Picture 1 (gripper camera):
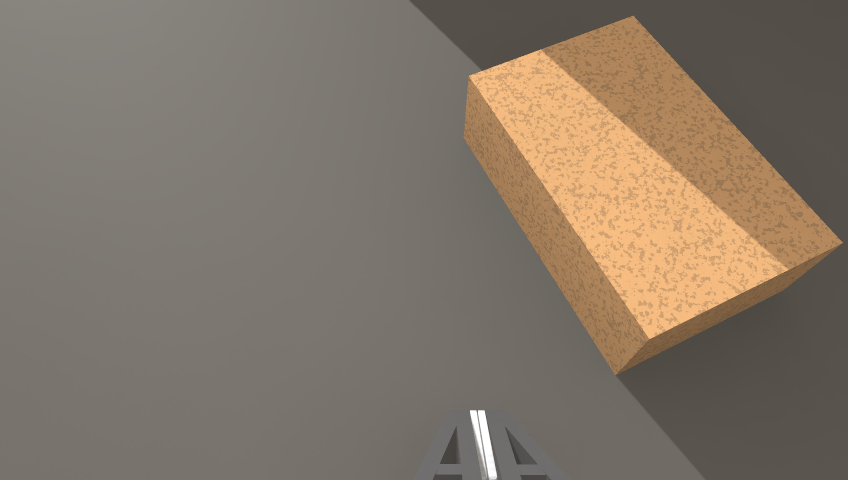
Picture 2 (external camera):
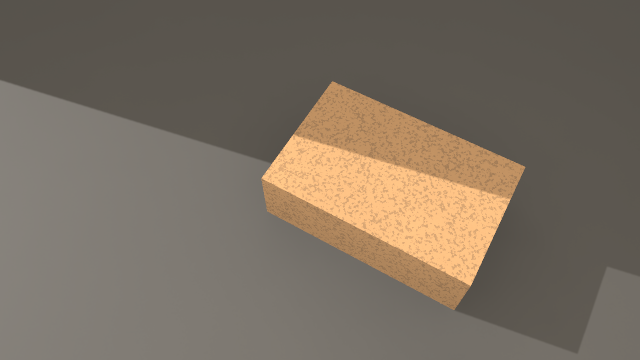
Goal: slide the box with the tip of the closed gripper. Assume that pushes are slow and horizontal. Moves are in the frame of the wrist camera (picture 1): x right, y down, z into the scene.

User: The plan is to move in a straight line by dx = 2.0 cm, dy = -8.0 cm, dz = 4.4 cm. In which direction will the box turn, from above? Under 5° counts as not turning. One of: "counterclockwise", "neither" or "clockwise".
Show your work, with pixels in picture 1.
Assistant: The push goes from (476, 442) to (532, 105).
In picture 1, it goes mostly up.
The center of mass is at (624, 182). Projected to the push's height, it's at (616, 198).
The push's line passes left of the center of mass.
Pushing up, left of the center of mass, turns it clockwise.
Answer: clockwise
